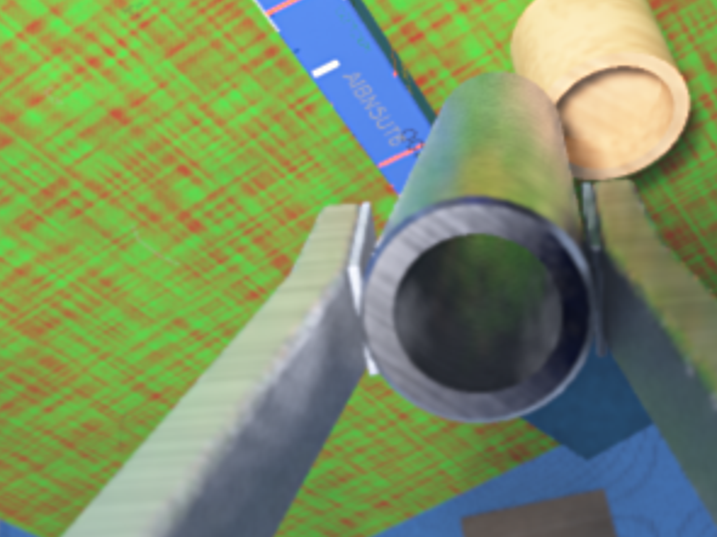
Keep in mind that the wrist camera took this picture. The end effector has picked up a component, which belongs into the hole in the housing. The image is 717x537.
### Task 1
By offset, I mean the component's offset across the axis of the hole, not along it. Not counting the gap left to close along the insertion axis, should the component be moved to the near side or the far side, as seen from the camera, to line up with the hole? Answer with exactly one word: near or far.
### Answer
far
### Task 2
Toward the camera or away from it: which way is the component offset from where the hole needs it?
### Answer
Toward
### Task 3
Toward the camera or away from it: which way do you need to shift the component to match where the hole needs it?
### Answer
Away
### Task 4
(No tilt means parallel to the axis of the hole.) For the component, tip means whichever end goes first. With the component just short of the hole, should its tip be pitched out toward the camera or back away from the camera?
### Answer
Out toward the camera
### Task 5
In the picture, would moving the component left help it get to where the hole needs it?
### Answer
No
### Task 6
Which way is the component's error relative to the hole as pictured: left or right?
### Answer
Left
